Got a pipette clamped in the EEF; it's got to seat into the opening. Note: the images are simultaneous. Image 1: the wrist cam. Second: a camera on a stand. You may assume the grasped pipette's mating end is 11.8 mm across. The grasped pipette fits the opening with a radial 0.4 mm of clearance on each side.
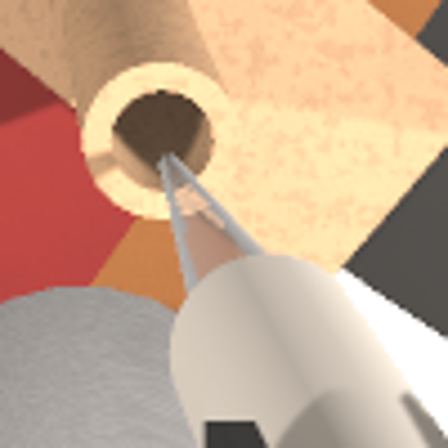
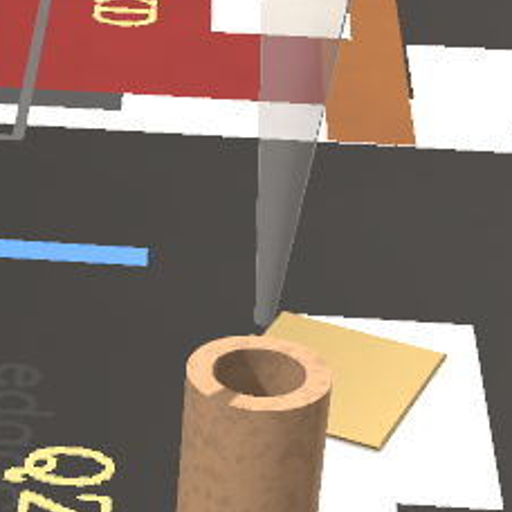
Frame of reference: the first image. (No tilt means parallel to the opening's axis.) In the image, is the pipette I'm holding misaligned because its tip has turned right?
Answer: No
